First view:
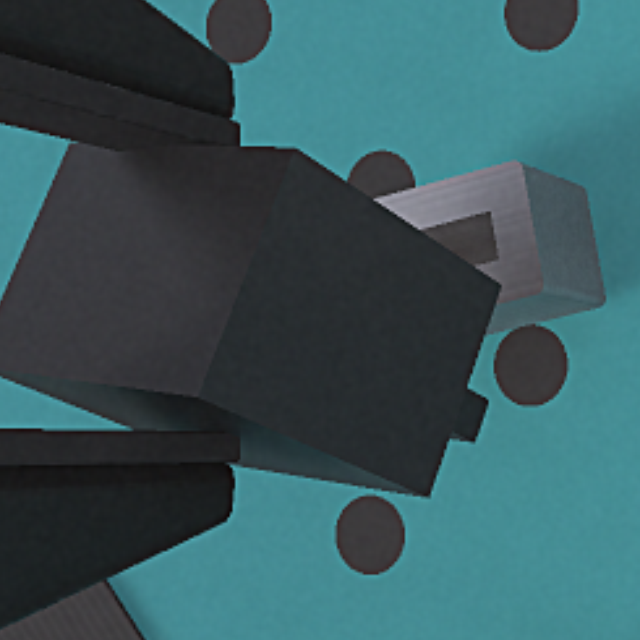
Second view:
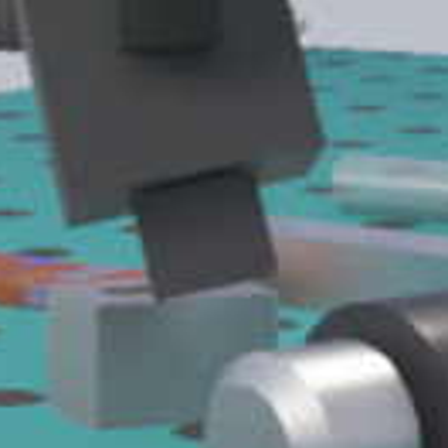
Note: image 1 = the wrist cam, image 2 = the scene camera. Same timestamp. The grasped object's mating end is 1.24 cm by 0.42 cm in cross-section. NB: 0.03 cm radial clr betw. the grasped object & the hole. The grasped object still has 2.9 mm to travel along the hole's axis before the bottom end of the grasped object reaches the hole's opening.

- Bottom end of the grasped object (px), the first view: [434, 416]
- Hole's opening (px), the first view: [435, 250]
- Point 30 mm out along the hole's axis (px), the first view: [207, 196]
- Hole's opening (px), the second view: [161, 288]
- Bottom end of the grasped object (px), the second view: [216, 286]
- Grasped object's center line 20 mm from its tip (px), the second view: [168, 91]
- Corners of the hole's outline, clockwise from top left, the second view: [95, 288], [207, 281], [227, 288], [113, 296]
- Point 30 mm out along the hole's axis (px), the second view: [159, 0]
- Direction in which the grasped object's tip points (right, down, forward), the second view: [0.20, 0.94, -0.27]
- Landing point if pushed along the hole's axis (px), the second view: [216, 316]
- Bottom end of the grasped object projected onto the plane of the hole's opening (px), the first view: [452, 416]
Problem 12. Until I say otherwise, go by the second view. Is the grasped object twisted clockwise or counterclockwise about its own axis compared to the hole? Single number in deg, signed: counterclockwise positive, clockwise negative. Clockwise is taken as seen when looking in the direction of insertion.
-20
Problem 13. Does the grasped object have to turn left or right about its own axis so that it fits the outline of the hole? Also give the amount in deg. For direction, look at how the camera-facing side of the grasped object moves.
Right, 20 degrees
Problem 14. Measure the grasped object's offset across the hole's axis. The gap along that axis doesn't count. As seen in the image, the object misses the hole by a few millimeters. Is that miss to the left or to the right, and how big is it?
To the right, 6 mm
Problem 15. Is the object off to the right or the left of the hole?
It's off to the right.
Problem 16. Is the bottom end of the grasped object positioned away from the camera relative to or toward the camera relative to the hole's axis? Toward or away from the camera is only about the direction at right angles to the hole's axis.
Toward
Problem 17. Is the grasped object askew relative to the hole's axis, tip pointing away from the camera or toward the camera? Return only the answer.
Toward
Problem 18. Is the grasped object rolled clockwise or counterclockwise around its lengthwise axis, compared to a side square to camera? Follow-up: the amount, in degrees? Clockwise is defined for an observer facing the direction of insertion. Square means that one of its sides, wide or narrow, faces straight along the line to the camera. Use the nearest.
Counterclockwise, 5 degrees
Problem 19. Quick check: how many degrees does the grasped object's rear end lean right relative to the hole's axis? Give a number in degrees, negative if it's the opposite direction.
-13
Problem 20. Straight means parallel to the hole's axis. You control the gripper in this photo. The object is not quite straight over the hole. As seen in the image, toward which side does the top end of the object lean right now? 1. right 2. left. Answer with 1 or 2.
2
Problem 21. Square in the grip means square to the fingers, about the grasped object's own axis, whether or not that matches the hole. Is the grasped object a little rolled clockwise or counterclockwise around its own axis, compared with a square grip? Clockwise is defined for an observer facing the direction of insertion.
Clockwise
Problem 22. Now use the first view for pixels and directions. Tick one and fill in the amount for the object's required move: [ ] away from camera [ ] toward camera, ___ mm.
Away from camera, 4 mm
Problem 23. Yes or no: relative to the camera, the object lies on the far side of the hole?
No
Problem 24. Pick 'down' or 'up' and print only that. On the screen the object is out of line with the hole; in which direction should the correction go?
up
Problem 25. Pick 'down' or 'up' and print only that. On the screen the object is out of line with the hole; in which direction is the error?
down
